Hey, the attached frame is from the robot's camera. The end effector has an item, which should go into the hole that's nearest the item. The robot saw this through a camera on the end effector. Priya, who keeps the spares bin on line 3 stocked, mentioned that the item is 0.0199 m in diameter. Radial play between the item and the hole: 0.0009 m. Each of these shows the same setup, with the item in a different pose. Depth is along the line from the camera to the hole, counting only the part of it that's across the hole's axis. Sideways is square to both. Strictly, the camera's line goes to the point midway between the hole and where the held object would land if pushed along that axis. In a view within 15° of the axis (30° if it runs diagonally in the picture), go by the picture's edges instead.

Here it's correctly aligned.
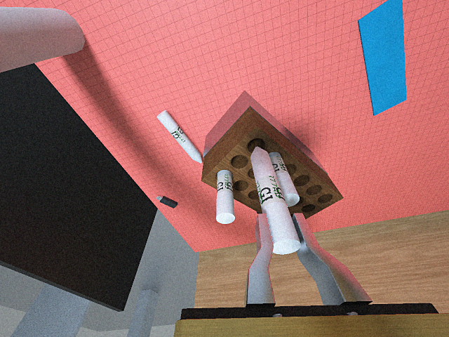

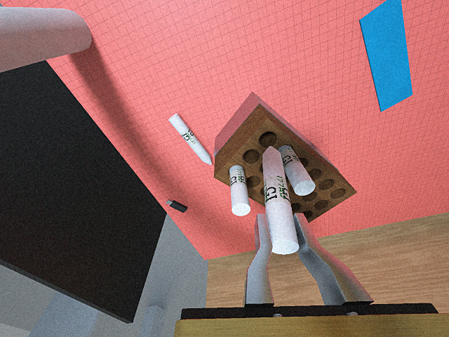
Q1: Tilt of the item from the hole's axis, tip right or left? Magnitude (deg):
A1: Right, 9°

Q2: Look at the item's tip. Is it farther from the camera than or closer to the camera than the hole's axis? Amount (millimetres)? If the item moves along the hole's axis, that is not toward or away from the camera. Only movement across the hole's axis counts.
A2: Farther, 2.6 mm
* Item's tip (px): [270, 147]
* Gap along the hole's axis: 12.1 mm

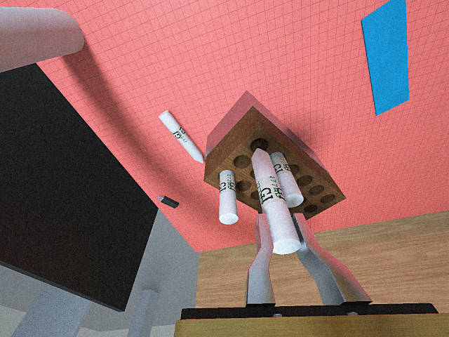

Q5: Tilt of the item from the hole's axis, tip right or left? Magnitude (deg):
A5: 0°

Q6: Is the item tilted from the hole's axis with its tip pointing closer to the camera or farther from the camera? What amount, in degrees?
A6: Farther, 1°

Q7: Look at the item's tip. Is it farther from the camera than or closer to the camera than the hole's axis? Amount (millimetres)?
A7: Farther, 1.8 mm
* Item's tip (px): [258, 149]
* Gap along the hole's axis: 1.4 mm

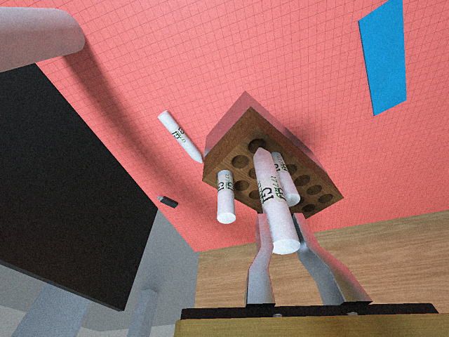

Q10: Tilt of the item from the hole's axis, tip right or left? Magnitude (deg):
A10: Right, 2°

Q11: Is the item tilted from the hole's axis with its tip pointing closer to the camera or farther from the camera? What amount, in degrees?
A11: Farther, 1°

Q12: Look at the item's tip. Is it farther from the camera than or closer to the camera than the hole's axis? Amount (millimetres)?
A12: Farther, 1.4 mm
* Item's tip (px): [260, 149]
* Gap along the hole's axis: 3.0 mm

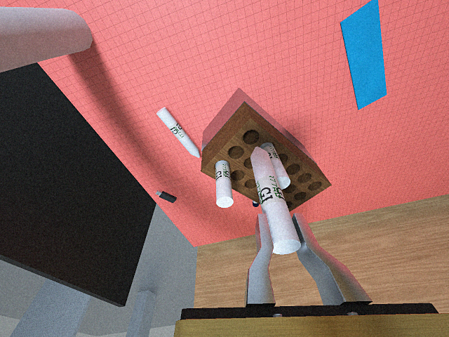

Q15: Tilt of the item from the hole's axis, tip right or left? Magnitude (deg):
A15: Right, 2°

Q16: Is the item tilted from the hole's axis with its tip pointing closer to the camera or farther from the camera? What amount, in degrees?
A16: Farther, 1°

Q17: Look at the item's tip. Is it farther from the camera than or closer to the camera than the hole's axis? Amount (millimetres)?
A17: Closer, 1.5 mm
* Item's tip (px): [256, 148]
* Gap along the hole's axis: 27.6 mm

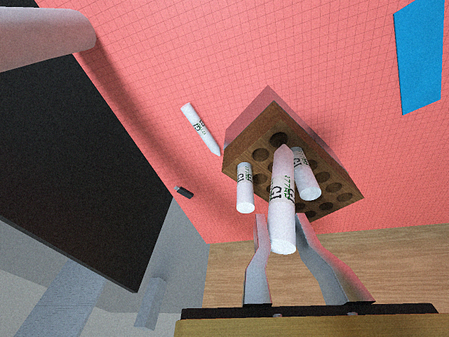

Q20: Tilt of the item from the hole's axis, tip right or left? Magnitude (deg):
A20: Right, 11°
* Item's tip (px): [283, 145]
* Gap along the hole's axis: 12.6 mm

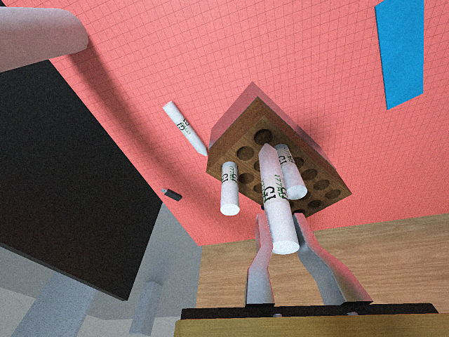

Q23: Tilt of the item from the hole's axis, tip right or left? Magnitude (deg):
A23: Right, 4°

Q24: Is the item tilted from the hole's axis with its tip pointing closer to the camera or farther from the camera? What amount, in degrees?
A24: 0°

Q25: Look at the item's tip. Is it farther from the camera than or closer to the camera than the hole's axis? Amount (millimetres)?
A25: Farther, 7.2 mm
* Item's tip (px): [266, 145]
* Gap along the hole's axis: 3.9 mm

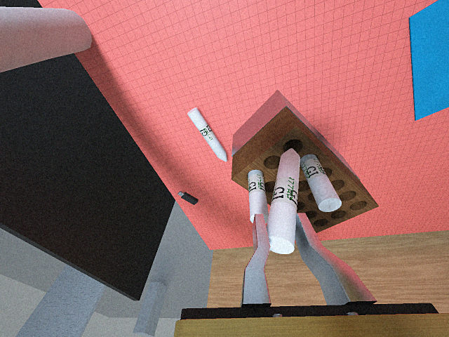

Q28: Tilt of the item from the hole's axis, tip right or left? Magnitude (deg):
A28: Right, 14°
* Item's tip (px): [291, 150]
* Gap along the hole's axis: 2.6 mm
